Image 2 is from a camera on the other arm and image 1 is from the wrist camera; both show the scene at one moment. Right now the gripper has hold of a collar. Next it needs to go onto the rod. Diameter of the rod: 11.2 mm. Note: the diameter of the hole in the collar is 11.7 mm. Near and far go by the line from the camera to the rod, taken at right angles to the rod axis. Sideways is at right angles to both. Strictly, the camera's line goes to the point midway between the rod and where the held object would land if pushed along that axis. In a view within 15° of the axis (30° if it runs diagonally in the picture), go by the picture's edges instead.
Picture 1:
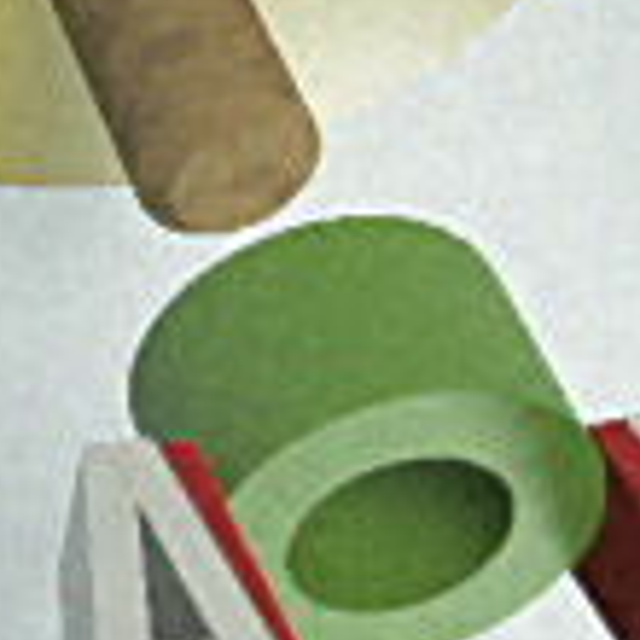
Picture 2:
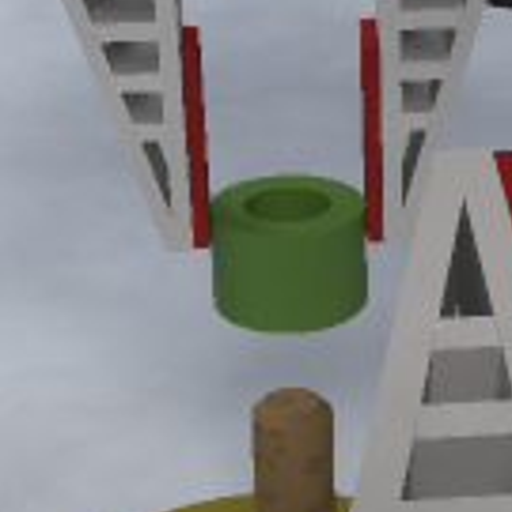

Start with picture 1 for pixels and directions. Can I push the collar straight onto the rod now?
Yes. It's lined up and straight, so push it straight on.
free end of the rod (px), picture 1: [236, 184]
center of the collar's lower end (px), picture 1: [312, 354]
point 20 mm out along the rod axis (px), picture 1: [346, 414]
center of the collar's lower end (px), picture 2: [290, 300]
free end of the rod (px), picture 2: [291, 400]
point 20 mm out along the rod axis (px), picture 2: [287, 267]
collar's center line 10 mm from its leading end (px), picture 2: [288, 232]
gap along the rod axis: 15.1 mm
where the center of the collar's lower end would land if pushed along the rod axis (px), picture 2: [293, 400]
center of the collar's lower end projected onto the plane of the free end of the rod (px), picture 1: [231, 184]
